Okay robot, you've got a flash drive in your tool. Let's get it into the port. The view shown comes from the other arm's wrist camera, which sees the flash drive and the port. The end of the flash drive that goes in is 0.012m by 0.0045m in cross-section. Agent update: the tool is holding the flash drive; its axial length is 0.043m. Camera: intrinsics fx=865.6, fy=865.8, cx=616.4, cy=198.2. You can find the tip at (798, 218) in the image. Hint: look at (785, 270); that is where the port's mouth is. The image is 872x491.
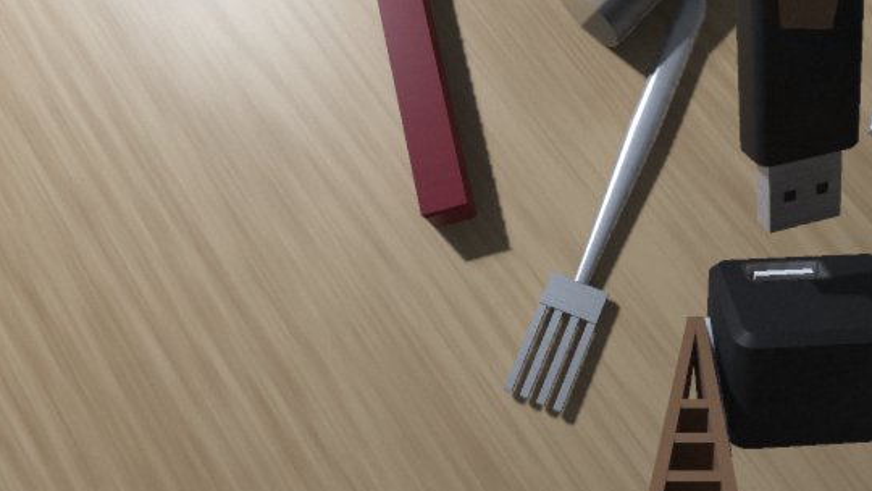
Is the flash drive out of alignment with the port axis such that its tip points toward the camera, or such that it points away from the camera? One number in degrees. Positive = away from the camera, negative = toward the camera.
5

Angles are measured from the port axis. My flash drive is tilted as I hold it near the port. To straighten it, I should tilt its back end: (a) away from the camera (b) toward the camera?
a

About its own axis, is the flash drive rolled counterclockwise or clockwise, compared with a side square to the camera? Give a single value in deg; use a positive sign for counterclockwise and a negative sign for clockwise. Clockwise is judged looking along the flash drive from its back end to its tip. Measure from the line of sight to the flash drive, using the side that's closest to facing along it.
28

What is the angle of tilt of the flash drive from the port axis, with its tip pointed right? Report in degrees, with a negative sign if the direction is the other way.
4

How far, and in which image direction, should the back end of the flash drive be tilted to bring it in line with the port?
4° to the right

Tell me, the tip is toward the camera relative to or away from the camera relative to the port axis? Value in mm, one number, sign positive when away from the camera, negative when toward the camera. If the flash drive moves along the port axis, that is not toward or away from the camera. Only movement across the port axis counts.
-4

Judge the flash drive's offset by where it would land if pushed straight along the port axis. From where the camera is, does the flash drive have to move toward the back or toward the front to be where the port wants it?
back

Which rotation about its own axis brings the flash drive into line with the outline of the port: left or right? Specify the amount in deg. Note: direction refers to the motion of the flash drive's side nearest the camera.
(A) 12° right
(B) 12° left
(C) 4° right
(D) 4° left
B

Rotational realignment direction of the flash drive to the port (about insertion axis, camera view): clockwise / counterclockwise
clockwise
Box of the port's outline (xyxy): [744, 261, 827, 280]
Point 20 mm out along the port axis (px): (795, 156)
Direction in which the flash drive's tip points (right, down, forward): [0.10, 0.88, 0.47]
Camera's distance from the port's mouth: 14.4 cm
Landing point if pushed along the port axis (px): (793, 282)
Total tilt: 6°
